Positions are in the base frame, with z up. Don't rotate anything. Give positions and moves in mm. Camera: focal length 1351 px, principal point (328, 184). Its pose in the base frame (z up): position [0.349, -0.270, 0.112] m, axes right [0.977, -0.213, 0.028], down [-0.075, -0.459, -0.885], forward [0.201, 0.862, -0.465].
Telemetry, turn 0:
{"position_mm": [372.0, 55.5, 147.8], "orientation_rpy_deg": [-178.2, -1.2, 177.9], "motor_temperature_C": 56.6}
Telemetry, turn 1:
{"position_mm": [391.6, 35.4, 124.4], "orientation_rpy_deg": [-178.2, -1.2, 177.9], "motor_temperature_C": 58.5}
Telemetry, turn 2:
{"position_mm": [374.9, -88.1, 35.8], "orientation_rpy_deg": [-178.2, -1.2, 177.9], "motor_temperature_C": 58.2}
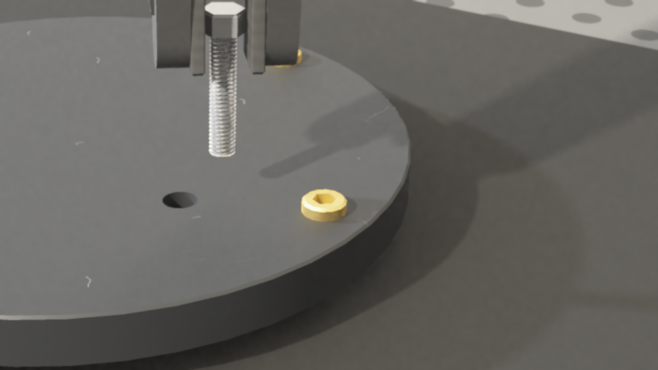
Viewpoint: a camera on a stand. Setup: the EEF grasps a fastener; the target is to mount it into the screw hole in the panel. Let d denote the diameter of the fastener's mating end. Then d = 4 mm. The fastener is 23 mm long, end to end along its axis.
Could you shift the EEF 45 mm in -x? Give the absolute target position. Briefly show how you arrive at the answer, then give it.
Now at [374.9, -88.1, 35.8]
Move by [-45.0, 0.0, 0.0]
x: 374.9 - 45.0 = 329.9
y: -88.1 + 0.0 = -88.1
z: 35.8 + 0.0 = 35.8
Final answer: [329.9, -88.1, 35.8]
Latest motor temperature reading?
58.2 C
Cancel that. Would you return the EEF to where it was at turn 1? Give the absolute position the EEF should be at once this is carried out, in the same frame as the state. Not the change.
[391.6, 35.4, 124.4]
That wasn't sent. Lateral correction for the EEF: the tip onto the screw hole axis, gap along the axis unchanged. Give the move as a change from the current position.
[-6.7, -0.9, 0.0]
